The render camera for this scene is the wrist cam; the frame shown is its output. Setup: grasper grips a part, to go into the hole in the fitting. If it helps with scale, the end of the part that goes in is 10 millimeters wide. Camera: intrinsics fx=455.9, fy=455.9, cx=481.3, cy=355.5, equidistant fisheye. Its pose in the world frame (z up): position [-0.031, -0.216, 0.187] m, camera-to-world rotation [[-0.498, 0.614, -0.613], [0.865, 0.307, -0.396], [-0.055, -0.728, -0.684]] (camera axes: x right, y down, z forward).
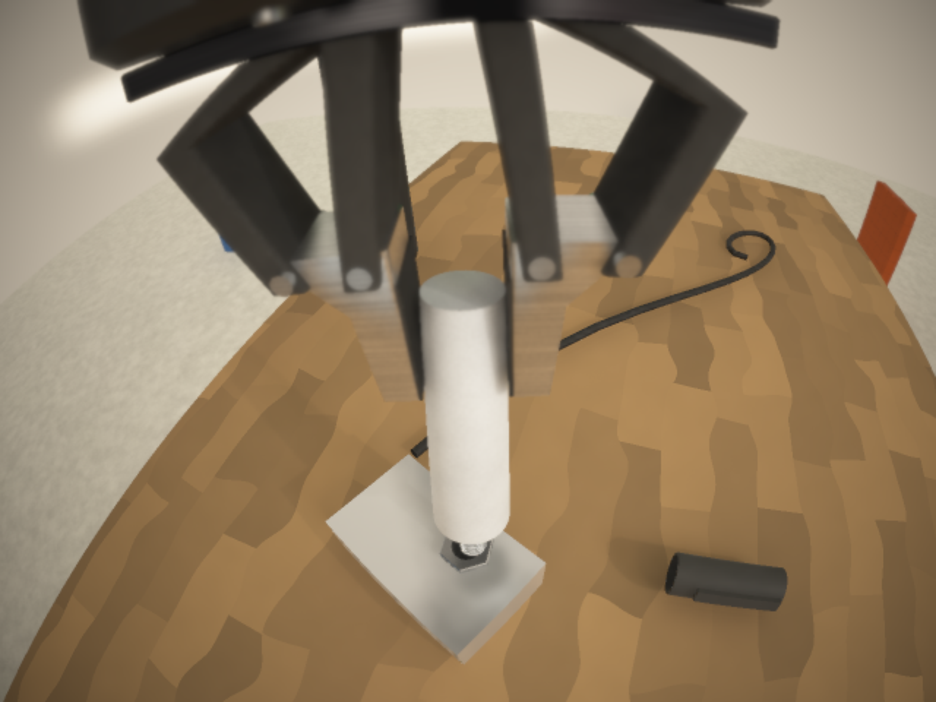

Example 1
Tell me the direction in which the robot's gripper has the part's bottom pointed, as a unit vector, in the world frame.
[0.12, 0.02, -0.99]
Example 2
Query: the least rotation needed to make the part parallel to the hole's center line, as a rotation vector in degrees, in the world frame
[-1, 7, 0]
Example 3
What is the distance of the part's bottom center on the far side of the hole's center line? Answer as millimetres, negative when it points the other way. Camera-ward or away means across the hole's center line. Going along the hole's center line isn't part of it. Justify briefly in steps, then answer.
Bottom at (473, 544), hole at (466, 546)
Gap along the axis ≈ 1.6 mm
Pushed straight in, it lands at (473, 546)
Its miss has a component of 1.7 px towards the camera
Scale that way ≈ 2.41 px/mm
Offset = 1.7 / 2.41 = 0.7 mm
So: -0.7
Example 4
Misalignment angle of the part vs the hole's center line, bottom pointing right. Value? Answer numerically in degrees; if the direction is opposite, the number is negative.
-4
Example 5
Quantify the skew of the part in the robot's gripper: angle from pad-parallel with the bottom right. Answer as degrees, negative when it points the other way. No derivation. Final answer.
-3
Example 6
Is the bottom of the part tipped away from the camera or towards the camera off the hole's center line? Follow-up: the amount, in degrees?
Towards, 6°
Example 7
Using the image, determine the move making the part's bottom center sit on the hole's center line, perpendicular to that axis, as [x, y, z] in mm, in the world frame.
[1.1, -2.3, 0.0]
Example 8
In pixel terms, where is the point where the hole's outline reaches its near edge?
(469, 559)
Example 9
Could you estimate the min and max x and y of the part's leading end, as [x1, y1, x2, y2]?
[460, 533, 486, 555]
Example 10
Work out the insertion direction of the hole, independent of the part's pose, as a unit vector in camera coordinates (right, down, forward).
[0.06, 0.73, 0.68]
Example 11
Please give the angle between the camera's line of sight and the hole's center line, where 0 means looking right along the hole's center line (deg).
23°
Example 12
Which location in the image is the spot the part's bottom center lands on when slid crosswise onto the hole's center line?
(466, 544)
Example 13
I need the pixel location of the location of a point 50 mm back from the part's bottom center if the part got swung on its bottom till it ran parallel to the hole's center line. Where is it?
(460, 474)
